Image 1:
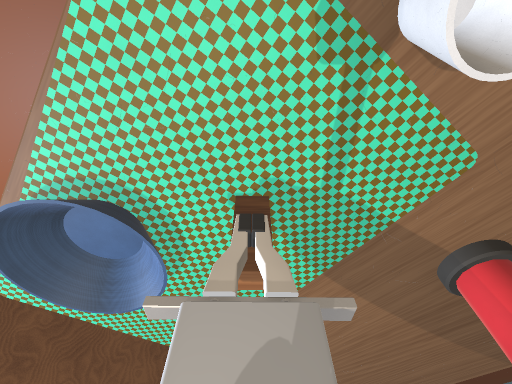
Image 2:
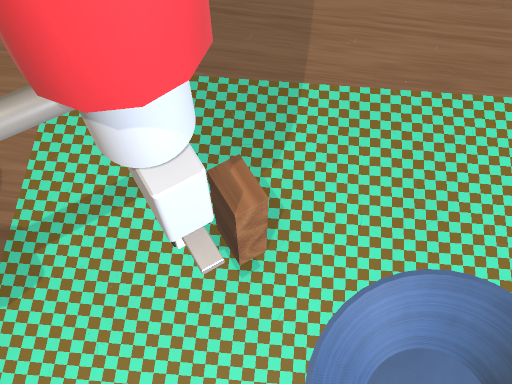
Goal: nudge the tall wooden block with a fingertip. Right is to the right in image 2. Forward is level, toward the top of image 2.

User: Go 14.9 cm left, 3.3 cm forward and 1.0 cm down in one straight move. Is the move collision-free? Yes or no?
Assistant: No
